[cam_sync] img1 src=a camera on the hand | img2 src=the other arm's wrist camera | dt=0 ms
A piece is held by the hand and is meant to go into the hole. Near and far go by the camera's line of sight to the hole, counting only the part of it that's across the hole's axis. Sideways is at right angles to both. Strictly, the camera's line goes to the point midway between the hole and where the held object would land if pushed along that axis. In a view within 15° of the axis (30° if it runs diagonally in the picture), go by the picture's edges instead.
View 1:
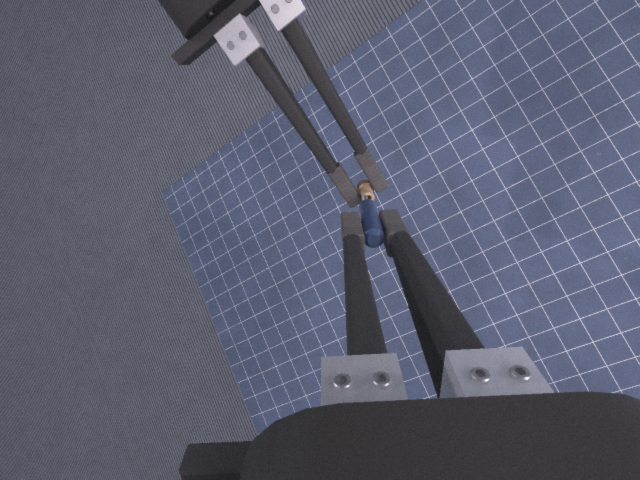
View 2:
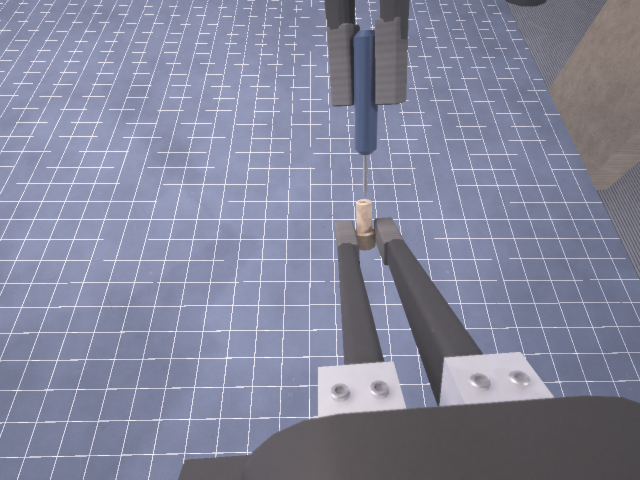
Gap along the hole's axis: 3.6 mm
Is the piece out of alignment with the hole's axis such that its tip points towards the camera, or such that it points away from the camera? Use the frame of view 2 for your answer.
Away
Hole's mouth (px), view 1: (368, 198)
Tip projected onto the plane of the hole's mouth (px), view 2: (365, 204)
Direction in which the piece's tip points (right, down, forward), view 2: [0.05, 0.87, 0.50]
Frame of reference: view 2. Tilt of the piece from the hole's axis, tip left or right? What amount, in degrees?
Left, 1.8 deg
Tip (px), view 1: (365, 194)
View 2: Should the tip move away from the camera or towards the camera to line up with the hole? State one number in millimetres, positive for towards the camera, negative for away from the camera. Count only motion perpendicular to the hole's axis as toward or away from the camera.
-4.3
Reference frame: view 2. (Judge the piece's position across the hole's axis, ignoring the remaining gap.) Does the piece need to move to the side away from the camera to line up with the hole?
Yes
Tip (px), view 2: (365, 197)
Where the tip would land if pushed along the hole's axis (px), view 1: (364, 192)
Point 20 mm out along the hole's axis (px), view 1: (372, 210)
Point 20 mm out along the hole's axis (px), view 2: (362, 159)
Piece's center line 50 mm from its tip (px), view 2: (366, 75)
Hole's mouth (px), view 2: (363, 201)
